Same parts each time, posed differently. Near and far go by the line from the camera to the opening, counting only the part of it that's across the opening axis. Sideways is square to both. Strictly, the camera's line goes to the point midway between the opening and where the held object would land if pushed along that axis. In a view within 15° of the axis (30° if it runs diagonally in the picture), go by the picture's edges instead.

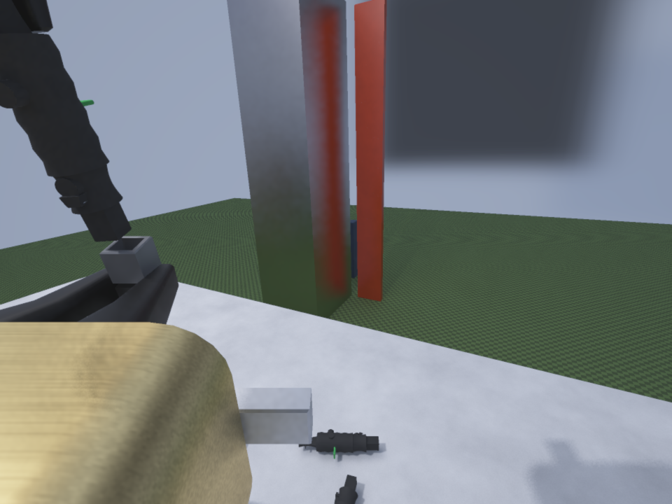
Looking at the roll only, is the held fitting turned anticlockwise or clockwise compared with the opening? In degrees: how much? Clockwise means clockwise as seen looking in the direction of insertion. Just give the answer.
0.4° clockwise
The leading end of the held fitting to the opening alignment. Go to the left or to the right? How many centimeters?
0.23 cm right
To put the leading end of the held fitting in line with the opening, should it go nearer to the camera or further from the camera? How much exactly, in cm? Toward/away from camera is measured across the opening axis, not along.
0.19 cm nearer
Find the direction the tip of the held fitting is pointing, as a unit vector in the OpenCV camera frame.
[0.08, 0.84, 0.53]

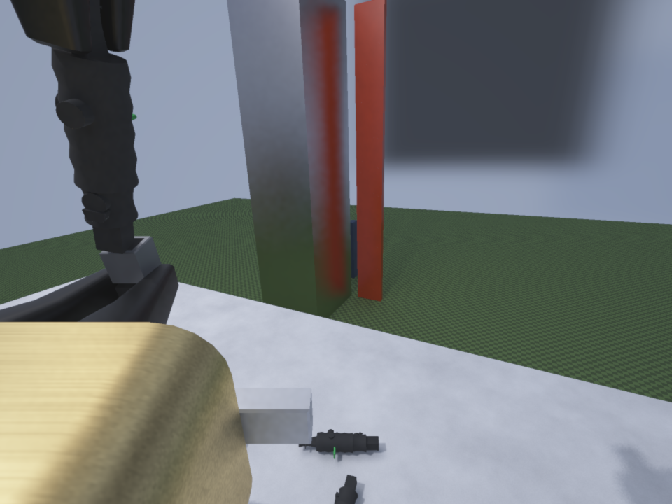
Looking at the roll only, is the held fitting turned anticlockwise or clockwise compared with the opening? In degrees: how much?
3.3° anticlockwise
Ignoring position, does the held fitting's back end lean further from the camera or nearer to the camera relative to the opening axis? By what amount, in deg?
10.5° nearer
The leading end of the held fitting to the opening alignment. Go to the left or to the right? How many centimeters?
0.28 cm right
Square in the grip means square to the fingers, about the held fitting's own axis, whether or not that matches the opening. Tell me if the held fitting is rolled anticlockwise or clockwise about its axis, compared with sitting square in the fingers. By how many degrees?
3.3° anticlockwise
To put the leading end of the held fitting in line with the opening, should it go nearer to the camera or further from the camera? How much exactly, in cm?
0.19 cm further
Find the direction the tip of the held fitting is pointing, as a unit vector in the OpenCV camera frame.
[-0.26, 0.81, 0.53]

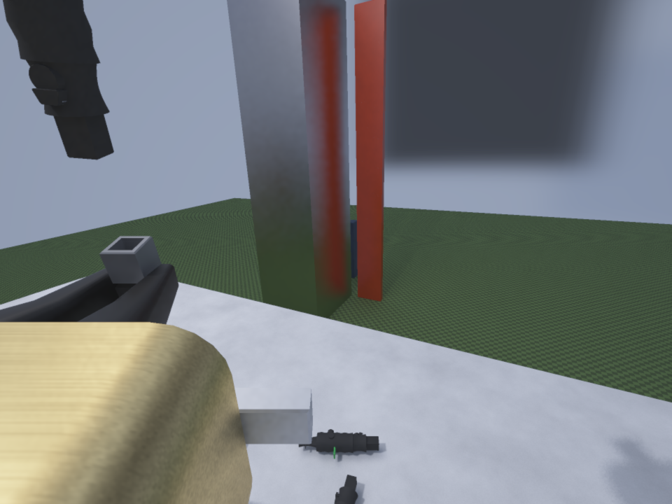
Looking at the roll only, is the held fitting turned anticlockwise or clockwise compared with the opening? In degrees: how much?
0.0°
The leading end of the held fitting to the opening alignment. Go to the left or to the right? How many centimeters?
0.03 cm left
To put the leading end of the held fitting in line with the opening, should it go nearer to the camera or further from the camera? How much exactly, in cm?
0.24 cm further
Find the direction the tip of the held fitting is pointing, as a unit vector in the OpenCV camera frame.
[-0.08, 0.85, 0.52]

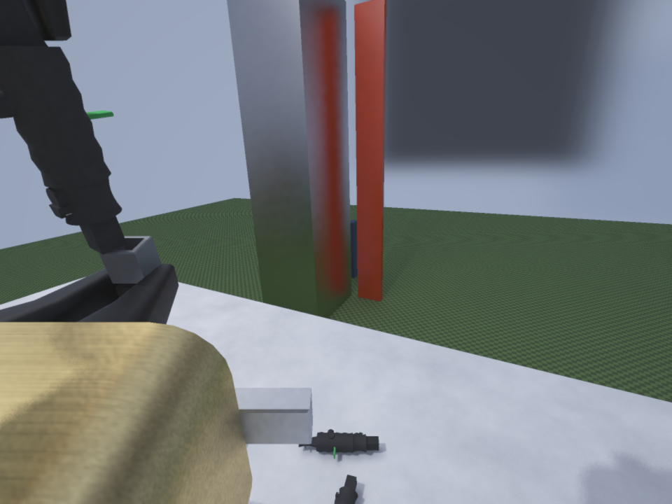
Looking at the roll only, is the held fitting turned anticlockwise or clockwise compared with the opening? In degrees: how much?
32.0° clockwise
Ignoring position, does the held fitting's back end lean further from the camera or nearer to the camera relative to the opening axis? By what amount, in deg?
0.0°
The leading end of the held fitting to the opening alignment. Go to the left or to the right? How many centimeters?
0.48 cm right
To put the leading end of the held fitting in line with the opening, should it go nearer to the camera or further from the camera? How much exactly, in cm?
0.01 cm further
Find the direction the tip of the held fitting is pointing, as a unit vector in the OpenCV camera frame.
[0.00, 0.85, 0.53]

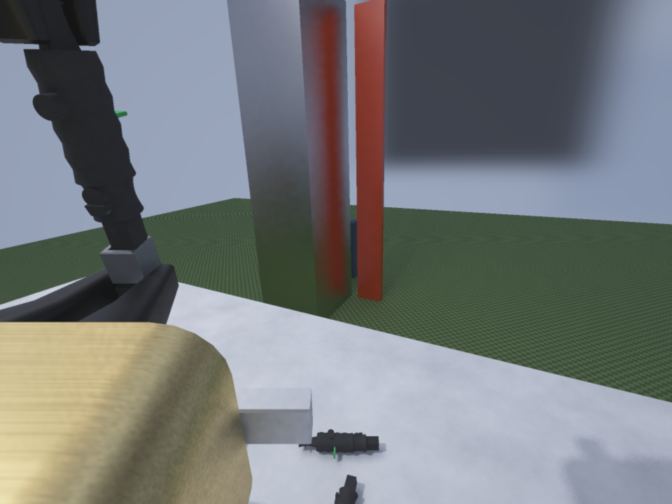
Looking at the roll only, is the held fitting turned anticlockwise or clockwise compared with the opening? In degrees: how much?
2.5° clockwise
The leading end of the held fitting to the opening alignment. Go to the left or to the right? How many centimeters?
0.12 cm left
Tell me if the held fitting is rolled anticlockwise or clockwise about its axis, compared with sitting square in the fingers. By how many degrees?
1.9° anticlockwise
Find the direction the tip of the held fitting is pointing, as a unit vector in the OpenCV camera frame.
[-0.03, 0.85, 0.53]

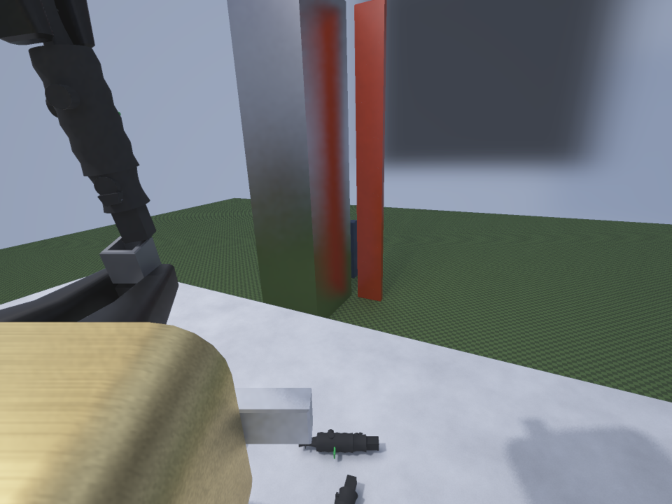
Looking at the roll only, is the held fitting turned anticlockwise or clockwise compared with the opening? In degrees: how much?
10.2° anticlockwise
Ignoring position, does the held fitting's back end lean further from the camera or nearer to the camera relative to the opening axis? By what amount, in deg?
9.3° further
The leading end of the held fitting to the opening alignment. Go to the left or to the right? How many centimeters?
0.47 cm left
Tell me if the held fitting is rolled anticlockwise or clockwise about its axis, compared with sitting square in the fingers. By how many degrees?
8.5° anticlockwise
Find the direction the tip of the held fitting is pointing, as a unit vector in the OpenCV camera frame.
[0.12, 0.89, 0.43]

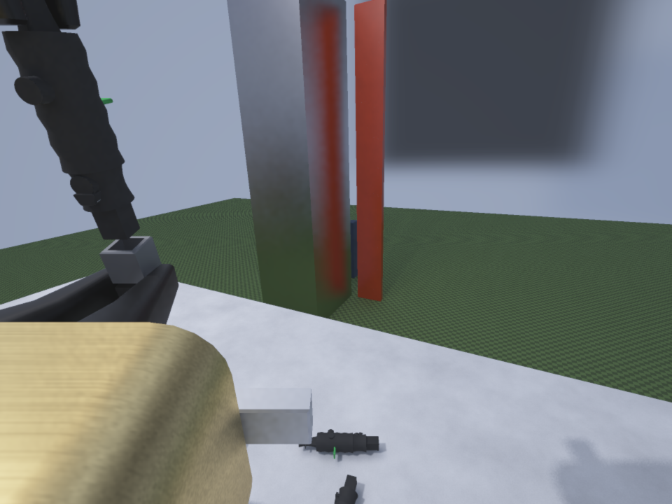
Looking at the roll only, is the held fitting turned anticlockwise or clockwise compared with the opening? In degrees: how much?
0.0°
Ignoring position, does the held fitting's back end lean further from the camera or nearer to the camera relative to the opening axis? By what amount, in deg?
0.0°
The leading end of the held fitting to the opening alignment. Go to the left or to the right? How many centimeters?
0.00 cm
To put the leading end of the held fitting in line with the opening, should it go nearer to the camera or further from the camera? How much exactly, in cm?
0.00 cm
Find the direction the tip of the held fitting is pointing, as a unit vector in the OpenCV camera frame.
[0.00, 0.85, 0.53]

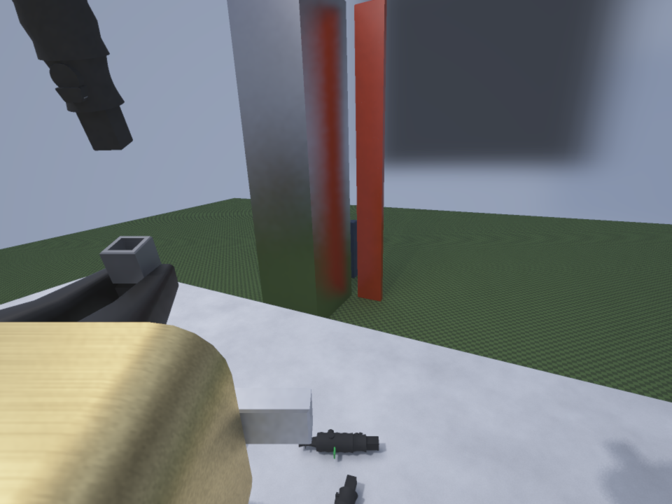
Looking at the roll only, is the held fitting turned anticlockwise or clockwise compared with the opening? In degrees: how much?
3.9° anticlockwise
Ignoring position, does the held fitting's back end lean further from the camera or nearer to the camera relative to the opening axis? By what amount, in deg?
5.0° nearer
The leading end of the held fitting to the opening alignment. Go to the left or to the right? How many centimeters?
0.65 cm left
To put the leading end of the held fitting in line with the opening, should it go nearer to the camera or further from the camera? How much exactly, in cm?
0.12 cm nearer
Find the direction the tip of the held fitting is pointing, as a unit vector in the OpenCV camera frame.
[0.00, 0.79, 0.62]
